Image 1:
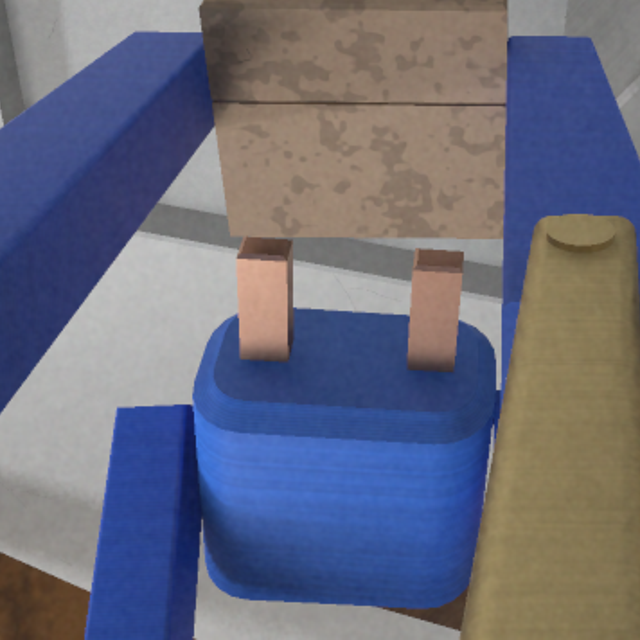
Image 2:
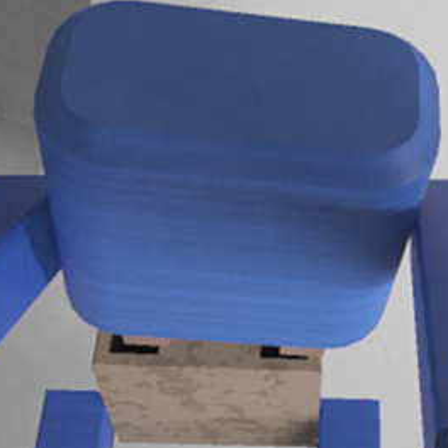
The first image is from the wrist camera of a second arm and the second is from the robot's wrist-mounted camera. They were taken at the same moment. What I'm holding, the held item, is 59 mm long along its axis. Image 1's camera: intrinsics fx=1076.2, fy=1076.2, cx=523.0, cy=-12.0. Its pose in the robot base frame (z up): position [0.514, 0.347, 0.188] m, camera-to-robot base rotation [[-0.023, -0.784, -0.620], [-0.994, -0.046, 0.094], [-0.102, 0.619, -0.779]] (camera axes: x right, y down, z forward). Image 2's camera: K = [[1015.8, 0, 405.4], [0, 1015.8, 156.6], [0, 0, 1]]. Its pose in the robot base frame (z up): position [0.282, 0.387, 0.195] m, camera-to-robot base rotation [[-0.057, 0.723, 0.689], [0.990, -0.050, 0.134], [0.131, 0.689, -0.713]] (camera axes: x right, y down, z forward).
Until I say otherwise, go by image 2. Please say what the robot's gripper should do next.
Tilt the held item's back end 5 deg to the left, pivoting on its tip. Move the held item 0.22 cm to the left and 0.21 cm away from the viewer. Then guide it straight in.
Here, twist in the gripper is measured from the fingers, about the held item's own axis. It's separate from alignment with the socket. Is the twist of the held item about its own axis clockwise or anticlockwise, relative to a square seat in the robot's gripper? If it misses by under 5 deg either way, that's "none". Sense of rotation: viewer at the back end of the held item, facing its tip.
none
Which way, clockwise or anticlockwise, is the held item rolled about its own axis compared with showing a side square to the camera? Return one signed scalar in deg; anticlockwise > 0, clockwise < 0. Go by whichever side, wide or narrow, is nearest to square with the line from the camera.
-1
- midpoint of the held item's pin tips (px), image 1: (352, 252)
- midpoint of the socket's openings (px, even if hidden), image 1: (372, 215)
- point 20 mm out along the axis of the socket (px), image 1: (379, 333)
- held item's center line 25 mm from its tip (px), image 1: (348, 389)
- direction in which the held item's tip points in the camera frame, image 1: [0.09, -0.88, -0.47]
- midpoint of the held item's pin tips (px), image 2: (226, 338)
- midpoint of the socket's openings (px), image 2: (210, 341)
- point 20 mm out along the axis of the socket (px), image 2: (202, 277)
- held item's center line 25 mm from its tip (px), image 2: (233, 250)
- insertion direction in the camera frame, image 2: [-0.10, 0.57, 0.81]
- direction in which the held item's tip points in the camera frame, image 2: [-0.18, 0.59, 0.79]
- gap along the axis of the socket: 0.45 cm
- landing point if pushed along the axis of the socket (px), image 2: (227, 352)
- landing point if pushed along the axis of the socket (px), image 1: (350, 223)
